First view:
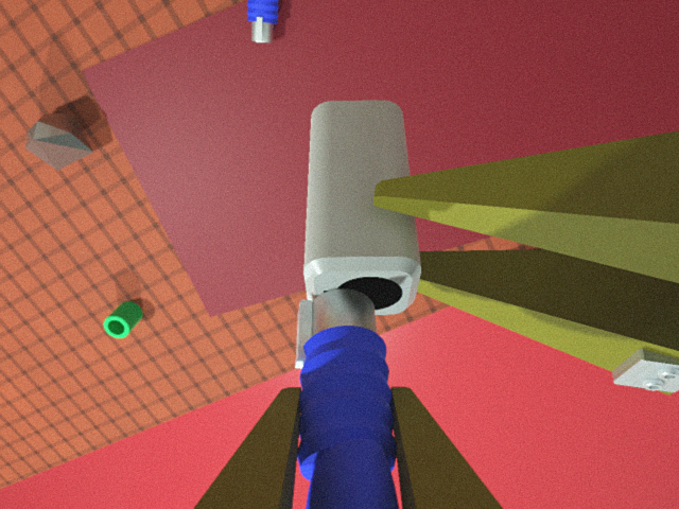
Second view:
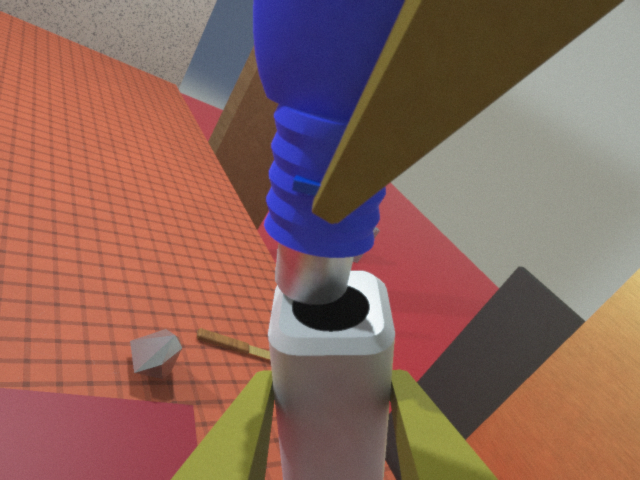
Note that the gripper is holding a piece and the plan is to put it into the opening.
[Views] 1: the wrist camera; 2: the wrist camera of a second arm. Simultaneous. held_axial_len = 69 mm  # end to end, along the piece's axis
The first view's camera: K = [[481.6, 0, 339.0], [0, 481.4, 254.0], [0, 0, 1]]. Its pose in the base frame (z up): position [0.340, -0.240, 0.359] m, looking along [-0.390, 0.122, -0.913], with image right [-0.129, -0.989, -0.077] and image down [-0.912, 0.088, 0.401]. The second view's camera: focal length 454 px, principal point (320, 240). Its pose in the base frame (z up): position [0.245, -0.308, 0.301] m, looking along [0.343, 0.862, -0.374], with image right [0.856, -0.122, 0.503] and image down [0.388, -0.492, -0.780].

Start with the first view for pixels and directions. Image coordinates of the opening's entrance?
(368, 294)
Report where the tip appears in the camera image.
(341, 308)
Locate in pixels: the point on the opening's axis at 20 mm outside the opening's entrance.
(372, 373)
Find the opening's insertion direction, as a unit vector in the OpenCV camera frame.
[0.00, -0.82, 0.57]
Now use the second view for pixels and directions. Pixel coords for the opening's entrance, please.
(330, 305)
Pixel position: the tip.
(310, 282)
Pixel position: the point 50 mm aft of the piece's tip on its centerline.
(350, 41)
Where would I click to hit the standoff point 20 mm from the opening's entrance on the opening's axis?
(329, 221)
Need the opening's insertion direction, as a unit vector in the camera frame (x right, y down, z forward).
[0.02, 0.87, 0.50]
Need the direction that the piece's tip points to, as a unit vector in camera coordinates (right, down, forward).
[-0.14, 0.85, 0.52]
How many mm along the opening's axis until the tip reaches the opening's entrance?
1.4 mm
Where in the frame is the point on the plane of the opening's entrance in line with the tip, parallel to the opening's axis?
(311, 287)
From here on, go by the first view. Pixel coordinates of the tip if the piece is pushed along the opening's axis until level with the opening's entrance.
(341, 303)
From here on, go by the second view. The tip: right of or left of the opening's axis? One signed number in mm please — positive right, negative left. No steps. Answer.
-4.2
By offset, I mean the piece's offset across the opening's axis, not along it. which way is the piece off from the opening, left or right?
left
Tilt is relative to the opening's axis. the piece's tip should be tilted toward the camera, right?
yes
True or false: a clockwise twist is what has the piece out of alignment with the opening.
True
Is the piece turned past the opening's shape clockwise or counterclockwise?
clockwise
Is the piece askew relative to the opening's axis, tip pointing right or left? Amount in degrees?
left, 9 degrees
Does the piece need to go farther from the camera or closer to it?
Closer to the camera, by 6.7 mm.
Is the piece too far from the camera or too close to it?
Too far from the camera, by 6.7 mm.
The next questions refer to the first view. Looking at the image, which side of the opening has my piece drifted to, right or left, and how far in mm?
Left, 6.7 mm
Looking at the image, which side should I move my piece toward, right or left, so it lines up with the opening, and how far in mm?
Right, 6.7 mm
